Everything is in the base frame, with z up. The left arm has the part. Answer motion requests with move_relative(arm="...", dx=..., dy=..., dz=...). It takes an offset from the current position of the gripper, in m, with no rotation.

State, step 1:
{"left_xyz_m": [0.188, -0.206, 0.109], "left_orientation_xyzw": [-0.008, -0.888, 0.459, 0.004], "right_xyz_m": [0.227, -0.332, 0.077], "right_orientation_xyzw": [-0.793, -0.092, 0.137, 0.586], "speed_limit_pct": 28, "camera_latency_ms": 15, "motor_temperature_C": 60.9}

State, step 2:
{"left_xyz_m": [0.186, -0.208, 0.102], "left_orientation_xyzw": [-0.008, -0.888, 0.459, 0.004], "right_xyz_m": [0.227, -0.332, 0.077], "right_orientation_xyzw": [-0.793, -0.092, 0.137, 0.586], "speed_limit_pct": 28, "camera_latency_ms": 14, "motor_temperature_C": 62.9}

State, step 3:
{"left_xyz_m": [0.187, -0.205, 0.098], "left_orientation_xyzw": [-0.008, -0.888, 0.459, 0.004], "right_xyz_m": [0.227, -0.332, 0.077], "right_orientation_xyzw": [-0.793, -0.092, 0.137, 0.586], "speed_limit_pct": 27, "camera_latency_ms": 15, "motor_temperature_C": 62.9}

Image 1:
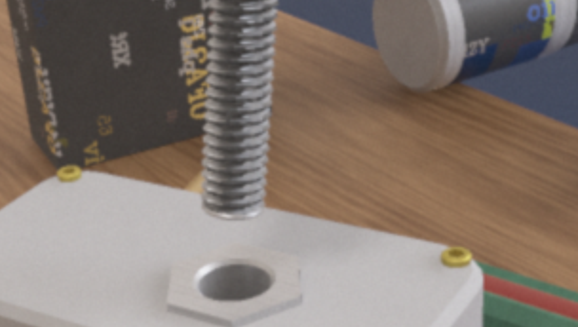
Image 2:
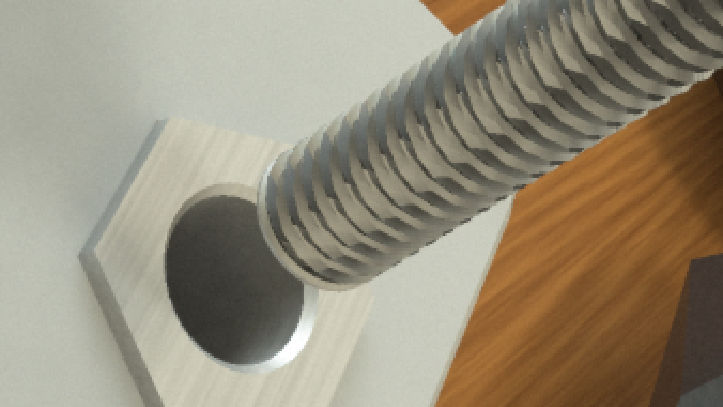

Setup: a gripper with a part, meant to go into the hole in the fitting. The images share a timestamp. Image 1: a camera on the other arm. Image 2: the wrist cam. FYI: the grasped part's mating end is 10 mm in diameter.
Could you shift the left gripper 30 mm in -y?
move_relative(arm="left", dx=0.000, dy=-0.030, dz=0.000)

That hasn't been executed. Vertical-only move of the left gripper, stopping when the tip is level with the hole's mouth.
move_relative(arm="left", dx=0.000, dy=0.000, dz=-0.011)
